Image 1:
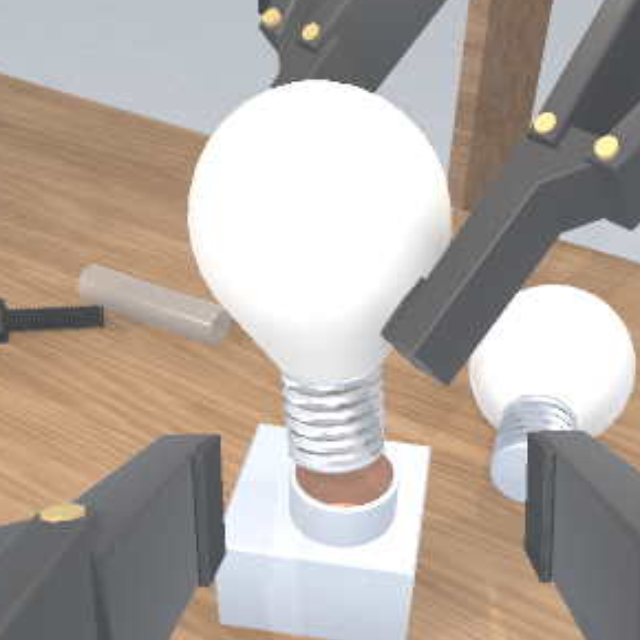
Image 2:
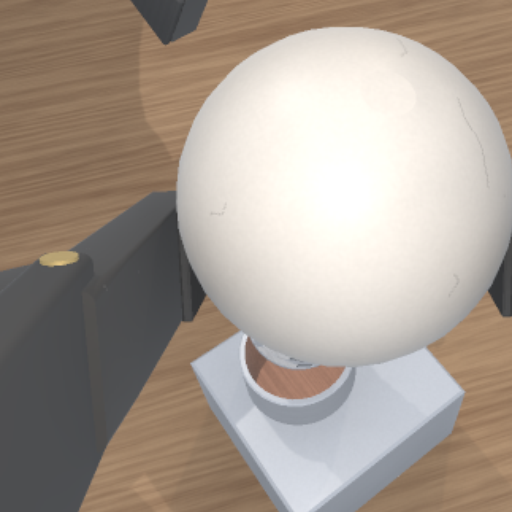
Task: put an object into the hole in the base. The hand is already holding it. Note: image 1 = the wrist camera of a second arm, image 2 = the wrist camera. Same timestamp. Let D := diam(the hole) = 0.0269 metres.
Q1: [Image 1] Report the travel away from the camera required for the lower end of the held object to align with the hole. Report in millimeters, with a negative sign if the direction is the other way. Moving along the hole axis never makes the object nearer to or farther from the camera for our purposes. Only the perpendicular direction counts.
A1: 1.7
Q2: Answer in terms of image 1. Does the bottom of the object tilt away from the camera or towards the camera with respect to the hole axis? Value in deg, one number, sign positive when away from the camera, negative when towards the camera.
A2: -12
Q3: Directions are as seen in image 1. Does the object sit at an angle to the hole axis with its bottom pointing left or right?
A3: right
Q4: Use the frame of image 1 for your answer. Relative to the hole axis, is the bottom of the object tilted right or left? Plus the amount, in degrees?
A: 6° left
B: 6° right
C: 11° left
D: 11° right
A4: B
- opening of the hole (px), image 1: x=344, y=471
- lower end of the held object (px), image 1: x=337, y=449
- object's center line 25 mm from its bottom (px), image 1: x=331, y=362
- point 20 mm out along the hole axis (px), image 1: x=347, y=415
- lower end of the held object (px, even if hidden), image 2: x=297, y=321
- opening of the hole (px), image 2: x=297, y=348
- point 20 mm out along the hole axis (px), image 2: x=292, y=312
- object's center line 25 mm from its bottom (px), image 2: x=314, y=279
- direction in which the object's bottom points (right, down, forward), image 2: [-0.23, 0.51, 0.83]
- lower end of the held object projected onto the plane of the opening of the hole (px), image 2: x=299, y=338
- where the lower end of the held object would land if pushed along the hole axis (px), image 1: x=336, y=475
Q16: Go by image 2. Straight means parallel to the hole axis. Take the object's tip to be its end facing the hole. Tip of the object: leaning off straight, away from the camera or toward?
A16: Away
